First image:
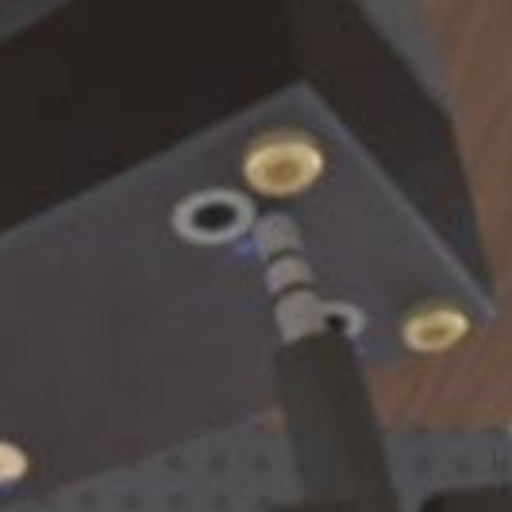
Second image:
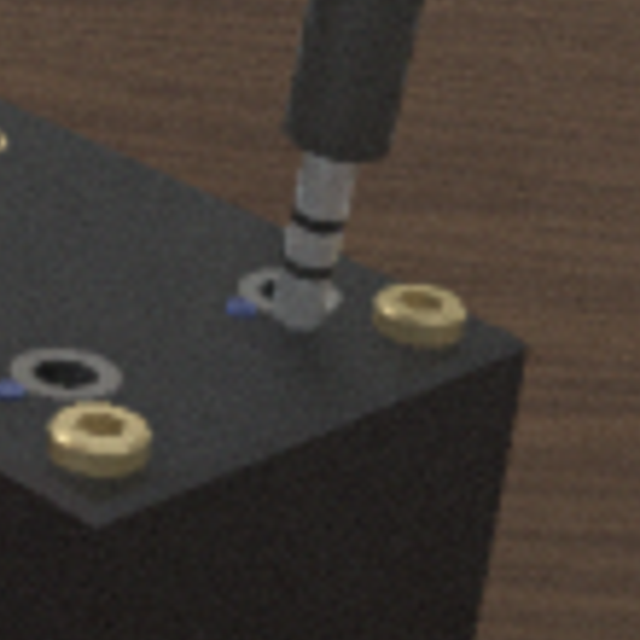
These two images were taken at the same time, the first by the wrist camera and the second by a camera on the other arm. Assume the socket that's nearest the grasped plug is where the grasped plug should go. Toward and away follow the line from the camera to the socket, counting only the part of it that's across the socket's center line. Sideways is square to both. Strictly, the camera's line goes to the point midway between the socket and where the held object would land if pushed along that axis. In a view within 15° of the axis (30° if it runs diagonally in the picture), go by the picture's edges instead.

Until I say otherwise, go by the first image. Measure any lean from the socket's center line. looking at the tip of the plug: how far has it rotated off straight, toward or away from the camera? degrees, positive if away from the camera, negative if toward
+2°

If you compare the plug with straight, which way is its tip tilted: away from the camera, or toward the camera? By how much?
Away from the camera, 2 degrees

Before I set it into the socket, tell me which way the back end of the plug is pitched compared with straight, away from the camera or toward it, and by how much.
Toward the camera by 2°

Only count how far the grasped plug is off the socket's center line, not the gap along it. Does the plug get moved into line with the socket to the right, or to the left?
left

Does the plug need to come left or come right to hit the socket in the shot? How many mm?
Left, 4.8 mm

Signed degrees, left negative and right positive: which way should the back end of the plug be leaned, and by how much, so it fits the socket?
-7°

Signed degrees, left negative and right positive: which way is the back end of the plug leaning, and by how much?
+7°
